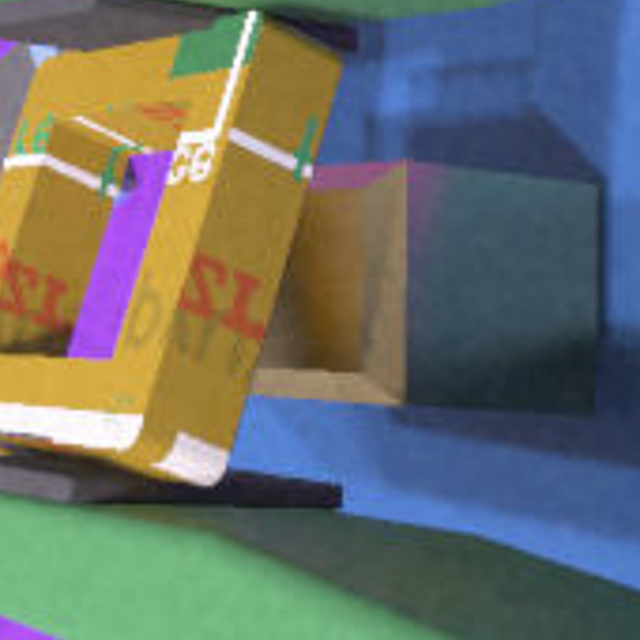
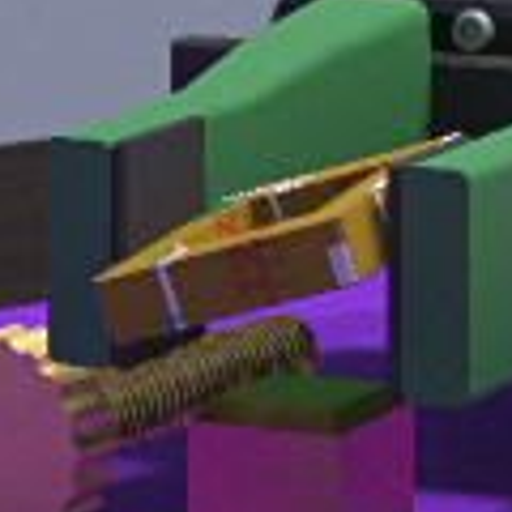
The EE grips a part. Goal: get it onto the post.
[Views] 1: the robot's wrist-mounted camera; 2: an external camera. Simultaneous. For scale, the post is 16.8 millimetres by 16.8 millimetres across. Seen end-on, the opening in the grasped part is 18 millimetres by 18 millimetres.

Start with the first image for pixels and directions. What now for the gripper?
Tilt the part's back end 17 deg toward the bottom of the picture and 9 deg toward the viewer, pivoting on its leading end. Then guide it straight on.
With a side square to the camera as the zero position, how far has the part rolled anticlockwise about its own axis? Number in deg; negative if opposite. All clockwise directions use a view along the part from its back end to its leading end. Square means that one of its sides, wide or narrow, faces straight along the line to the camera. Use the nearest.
14
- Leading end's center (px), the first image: (161, 267)
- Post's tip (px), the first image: (296, 279)
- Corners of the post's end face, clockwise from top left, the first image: (237, 194), (364, 187), (360, 373), (233, 366)
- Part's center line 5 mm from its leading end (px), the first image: (101, 240)
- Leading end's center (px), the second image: (301, 270)
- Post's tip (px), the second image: (302, 390)
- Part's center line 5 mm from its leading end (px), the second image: (285, 223)
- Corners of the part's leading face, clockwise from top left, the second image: (110, 349), (248, 257), (485, 195), (359, 285)
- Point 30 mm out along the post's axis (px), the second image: (304, 90)
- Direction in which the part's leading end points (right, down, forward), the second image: [0.32, 0.95, -0.04]
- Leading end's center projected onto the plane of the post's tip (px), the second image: (300, 391)
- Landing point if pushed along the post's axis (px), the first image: (292, 279)
